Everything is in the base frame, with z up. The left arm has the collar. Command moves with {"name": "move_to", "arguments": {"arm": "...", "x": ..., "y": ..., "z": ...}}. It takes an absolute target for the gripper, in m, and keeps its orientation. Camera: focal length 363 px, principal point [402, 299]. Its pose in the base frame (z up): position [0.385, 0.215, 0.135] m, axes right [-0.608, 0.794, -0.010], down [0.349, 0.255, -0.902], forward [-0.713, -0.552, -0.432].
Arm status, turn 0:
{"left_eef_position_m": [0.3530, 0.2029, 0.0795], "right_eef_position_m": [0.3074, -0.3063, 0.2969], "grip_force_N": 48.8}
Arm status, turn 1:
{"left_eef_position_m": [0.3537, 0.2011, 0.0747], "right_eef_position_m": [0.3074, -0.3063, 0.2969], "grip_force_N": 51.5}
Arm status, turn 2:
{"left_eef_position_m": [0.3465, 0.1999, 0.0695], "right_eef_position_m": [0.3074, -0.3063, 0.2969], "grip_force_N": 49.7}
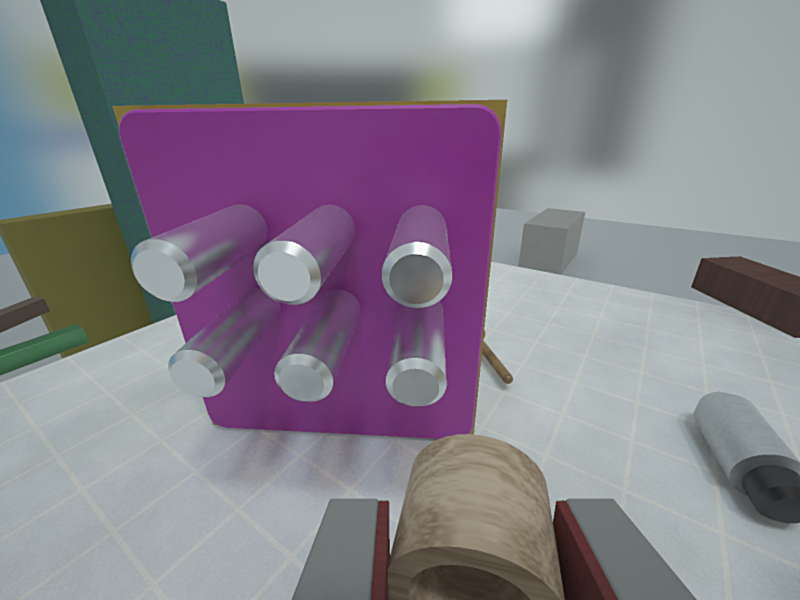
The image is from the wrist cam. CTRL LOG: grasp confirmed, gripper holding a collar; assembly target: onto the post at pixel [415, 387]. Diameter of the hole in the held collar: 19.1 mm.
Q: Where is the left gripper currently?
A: [0.3465, 0.1999, 0.0695]
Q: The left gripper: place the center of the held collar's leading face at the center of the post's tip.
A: {"name": "move_to", "arguments": {"arm": "left", "x": 0.3308, "y": 0.1735, "z": 0.0708}}
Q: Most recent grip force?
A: 49.7 N
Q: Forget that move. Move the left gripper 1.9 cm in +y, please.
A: {"name": "move_to", "arguments": {"arm": "left", "x": 0.3465, "y": 0.2189, "z": 0.0695}}
